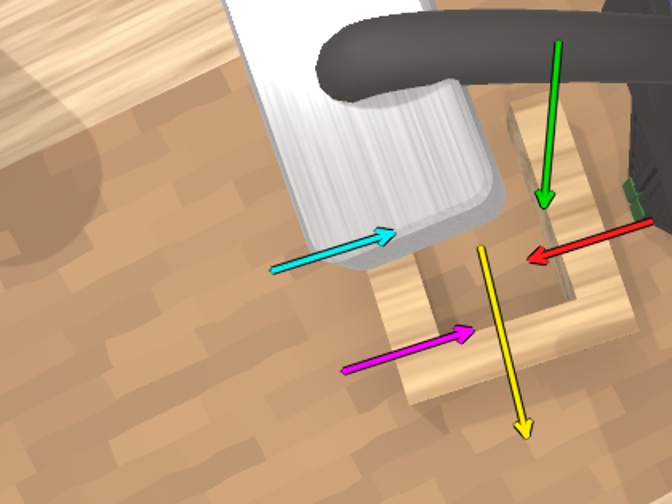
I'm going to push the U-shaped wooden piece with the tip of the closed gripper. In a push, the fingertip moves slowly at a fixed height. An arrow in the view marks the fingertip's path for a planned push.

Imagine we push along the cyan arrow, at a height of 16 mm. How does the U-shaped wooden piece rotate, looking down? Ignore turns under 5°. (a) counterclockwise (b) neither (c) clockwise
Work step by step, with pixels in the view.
The push goes from [273, 270] to [391, 233].
In the view, it goes mostly right.
The center of mass is at [489, 269].
The push's line passes above the center of mass.
Pushing right, above the center of mass, turns it clockwise.
Answer: c
